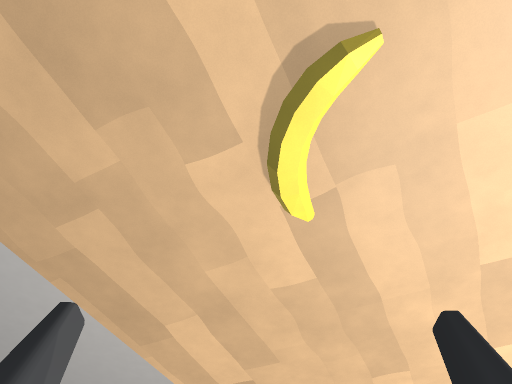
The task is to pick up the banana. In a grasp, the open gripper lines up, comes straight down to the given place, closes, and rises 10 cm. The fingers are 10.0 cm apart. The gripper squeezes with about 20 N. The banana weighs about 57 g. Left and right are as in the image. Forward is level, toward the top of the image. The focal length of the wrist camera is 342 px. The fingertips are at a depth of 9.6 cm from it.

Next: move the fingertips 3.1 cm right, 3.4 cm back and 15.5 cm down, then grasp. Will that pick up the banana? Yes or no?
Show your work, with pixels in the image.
Open fingertips: [233, 151] and [376, 153]
Their height above the table: 0.9 cm
Way in: clear.
The fingers overlap it by 1.6 cm from their tips.
Width at the pads: 2.7 cm
Once gripped, the pads press on it head-on.
Weight: about 57 g
Center of mass: [302, 139], 1.4 cm horizontally from the middle of where it's gripped
The pads can hold that.
Answer: Yes

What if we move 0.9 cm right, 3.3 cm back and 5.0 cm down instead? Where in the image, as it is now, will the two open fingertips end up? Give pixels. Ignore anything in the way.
[169, 261] and [388, 265]

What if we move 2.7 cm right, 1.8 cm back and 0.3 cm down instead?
[186, 338] and [500, 346]

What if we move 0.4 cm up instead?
[75, 324] and [442, 332]
